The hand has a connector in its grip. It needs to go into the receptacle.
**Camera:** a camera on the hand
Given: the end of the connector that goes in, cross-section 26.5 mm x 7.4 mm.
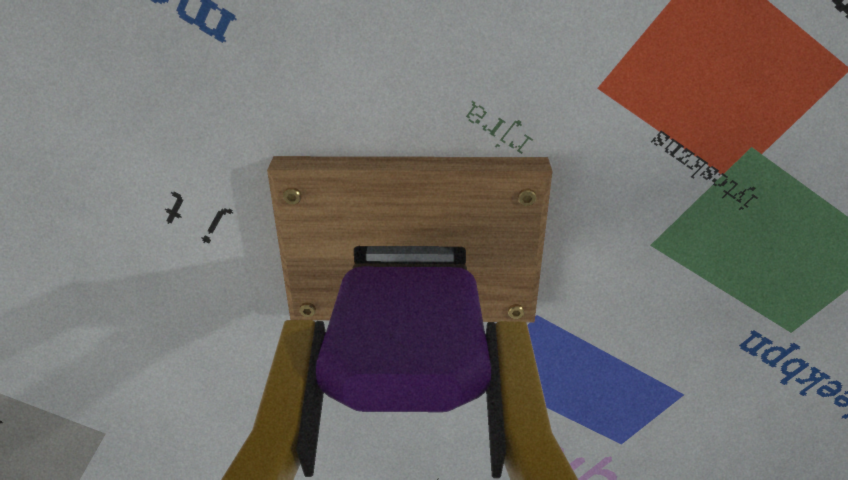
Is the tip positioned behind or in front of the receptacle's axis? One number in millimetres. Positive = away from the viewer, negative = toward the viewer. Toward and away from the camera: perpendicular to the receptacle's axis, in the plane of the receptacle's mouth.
+0.1

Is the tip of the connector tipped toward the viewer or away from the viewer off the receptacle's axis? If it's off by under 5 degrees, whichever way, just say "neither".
Away

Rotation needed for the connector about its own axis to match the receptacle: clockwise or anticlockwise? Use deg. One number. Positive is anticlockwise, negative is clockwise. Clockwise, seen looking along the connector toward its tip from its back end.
0

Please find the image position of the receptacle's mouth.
(409, 259)

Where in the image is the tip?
(409, 278)

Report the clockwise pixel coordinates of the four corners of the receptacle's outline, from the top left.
(352, 245), (466, 246), (465, 273), (355, 272)

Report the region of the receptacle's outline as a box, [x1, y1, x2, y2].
[352, 245, 466, 273]

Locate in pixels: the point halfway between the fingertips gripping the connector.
(405, 335)

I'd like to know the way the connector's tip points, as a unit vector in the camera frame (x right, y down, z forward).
[0.01, -0.34, 0.94]

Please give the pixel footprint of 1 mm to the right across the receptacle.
4.1

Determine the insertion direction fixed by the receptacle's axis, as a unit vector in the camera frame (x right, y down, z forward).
[0.02, -0.56, 0.83]

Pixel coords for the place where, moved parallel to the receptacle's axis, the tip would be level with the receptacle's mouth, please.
(411, 260)
